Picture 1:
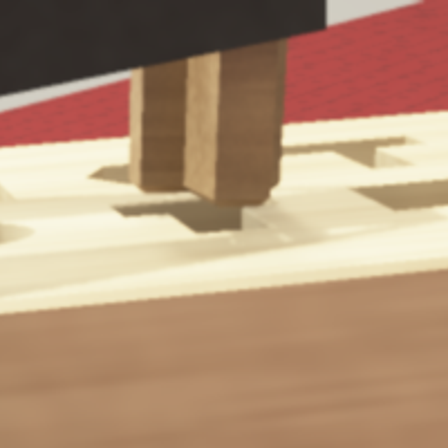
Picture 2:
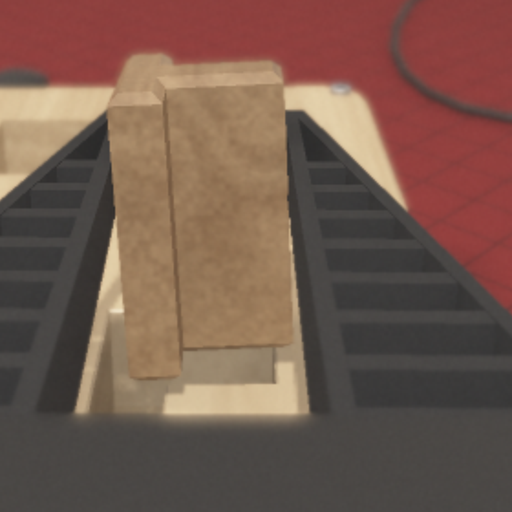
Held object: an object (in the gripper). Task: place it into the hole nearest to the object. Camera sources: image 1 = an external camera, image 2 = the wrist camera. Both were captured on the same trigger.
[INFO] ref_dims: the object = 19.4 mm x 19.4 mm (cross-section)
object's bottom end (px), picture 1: (218, 197)
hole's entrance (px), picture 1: (210, 213)
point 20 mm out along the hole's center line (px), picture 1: (209, 57)
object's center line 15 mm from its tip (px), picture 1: (223, 78)
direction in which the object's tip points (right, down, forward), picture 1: [-0.01, 0.94, 0.34]
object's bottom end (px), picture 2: (214, 339)
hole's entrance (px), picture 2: (186, 358)
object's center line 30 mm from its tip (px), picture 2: (201, 110)
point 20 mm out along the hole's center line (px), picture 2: (183, 215)
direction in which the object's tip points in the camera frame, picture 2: [0.05, 0.97, 0.25]
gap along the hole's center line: 2.8 mm
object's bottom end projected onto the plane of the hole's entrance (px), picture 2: (215, 357)
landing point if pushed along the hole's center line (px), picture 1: (218, 218)
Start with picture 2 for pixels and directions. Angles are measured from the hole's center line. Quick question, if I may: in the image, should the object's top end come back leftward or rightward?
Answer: It should come back 2° rightward.
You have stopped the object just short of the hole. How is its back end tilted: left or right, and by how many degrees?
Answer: Left, 2°
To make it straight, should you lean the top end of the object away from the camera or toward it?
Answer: toward
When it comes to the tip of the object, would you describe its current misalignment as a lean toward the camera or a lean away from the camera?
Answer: Toward
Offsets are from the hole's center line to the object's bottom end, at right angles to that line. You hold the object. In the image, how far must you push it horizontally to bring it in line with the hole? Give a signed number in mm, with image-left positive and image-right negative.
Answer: +3.6 mm
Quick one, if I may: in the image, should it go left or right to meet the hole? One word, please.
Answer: left
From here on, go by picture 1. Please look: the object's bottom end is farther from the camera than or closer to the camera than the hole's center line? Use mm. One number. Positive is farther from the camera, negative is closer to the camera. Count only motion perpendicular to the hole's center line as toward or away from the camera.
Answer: -3.4
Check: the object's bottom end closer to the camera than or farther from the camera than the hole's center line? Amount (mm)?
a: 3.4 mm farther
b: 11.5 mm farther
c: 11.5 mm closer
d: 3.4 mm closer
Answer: d
